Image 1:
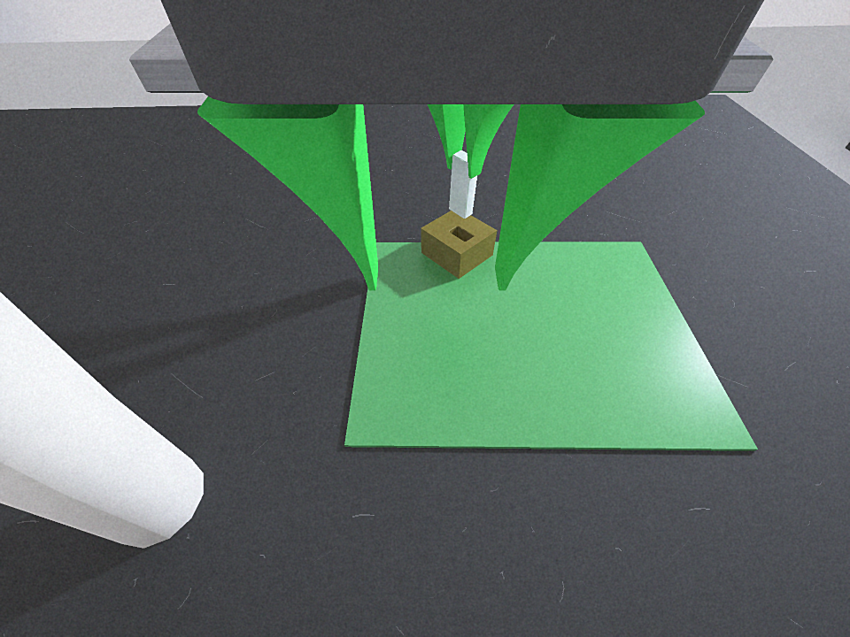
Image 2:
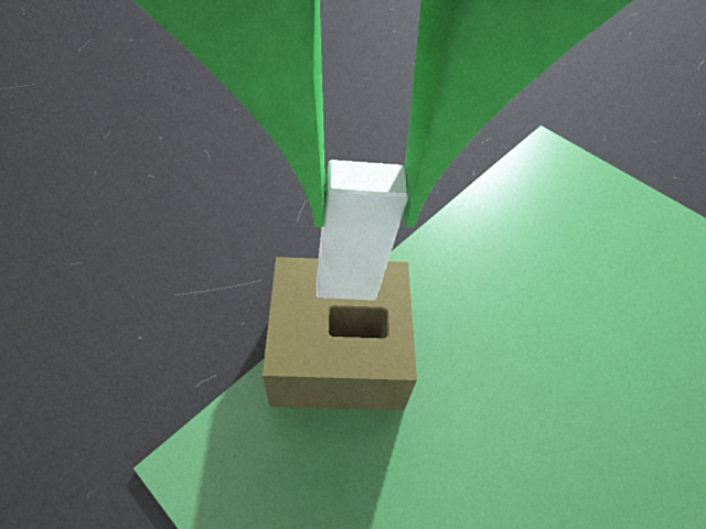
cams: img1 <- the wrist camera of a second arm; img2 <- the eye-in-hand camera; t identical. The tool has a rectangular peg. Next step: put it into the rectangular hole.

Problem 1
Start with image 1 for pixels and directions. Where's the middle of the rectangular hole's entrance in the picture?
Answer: (461, 233)

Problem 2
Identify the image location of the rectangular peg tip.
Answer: (460, 211)

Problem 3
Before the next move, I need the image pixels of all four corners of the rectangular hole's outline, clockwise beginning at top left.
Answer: (448, 231), (457, 225), (474, 235), (465, 241)

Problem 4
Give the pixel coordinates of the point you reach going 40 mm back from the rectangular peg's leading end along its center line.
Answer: (464, 168)

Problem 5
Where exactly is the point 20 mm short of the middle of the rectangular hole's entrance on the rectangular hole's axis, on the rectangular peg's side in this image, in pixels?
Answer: (462, 213)

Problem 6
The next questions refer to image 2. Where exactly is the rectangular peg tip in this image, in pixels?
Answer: (346, 286)

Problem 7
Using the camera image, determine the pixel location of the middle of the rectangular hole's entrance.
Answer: (358, 322)

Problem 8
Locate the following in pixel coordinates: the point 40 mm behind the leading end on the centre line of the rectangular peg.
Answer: (363, 203)

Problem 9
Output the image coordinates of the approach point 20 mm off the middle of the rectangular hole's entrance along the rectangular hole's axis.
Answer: (362, 290)

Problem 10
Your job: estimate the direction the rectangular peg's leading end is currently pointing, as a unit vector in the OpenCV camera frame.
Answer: [-0.10, 0.55, 0.83]

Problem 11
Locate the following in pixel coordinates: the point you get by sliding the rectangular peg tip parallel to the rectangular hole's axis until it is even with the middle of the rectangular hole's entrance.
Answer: (343, 315)

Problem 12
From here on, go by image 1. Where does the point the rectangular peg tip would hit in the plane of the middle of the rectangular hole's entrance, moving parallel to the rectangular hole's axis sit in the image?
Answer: (459, 229)

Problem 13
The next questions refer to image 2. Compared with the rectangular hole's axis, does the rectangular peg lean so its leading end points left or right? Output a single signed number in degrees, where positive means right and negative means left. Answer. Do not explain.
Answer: -3.5

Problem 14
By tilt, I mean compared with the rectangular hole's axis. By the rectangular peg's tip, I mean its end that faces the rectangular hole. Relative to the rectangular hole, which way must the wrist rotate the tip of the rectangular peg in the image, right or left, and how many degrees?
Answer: Right, 3.5 degrees

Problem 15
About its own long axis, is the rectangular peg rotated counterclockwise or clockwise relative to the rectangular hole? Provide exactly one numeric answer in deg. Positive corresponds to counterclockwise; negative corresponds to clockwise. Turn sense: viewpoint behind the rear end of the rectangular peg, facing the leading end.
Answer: 0.8

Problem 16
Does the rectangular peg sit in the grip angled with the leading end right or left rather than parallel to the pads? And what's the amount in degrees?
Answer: Left, 5.7°

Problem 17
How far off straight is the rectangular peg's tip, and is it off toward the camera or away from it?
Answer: 1.8°, away from the camera

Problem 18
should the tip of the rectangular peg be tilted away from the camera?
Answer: no

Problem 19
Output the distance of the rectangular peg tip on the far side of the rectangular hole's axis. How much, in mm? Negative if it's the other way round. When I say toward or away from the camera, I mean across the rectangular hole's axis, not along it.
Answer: 2

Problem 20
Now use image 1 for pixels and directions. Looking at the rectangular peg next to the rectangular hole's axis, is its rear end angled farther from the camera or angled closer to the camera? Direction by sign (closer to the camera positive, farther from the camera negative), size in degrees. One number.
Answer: 3.7
